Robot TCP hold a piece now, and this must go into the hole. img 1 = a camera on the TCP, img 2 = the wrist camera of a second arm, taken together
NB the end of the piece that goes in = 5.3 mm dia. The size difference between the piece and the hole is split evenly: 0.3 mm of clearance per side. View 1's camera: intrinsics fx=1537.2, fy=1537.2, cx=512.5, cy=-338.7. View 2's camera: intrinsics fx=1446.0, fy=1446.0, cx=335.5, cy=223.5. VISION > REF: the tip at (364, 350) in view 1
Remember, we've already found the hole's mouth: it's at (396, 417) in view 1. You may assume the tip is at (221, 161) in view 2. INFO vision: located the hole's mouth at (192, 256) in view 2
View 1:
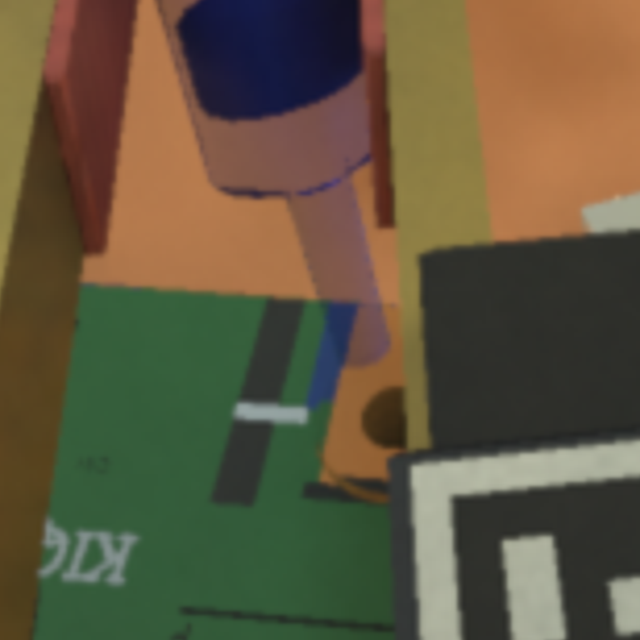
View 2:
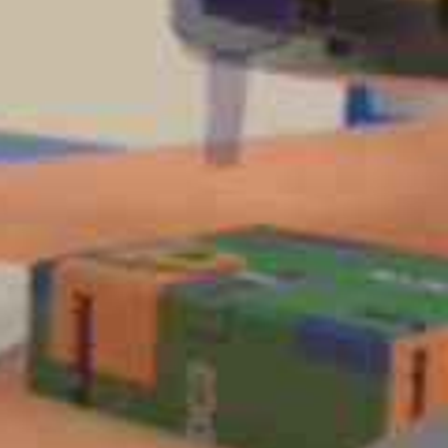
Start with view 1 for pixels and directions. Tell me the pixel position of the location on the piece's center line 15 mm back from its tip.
(316, 180)
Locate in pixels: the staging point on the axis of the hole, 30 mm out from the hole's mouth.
(379, 152)
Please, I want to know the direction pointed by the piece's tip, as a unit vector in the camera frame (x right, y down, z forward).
[0.23, 0.96, 0.19]
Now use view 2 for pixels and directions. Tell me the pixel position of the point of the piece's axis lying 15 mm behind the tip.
(229, 53)
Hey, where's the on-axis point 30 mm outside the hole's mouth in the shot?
(201, 21)
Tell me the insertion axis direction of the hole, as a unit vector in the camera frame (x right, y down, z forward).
[-0.05, 0.99, 0.16]
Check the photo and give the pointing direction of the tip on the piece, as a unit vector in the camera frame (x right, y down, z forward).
[-0.10, 0.87, 0.48]
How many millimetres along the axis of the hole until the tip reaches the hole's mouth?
12.3 mm
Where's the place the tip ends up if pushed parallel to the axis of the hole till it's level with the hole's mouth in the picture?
(218, 255)
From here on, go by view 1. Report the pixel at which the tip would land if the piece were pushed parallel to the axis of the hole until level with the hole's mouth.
(372, 452)
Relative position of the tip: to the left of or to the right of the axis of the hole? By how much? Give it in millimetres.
2.2 mm left
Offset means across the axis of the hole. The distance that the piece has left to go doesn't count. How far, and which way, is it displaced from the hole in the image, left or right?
2.2 mm left
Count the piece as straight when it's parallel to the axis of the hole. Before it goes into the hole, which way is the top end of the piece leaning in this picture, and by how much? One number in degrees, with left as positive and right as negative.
10°
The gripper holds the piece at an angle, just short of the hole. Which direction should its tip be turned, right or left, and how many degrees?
Left, 10 degrees
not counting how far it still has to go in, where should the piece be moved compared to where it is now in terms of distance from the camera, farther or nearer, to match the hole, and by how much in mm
farther, 2.9 mm
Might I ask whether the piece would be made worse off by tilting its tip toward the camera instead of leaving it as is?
Yes
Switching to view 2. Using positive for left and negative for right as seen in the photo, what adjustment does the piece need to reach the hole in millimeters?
+3.3 mm
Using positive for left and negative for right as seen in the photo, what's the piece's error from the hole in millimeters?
-3.3 mm
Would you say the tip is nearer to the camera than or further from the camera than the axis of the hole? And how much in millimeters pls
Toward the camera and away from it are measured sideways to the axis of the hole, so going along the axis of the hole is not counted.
1.6 mm further
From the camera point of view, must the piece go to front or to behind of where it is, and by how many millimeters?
To front, 1.6 mm
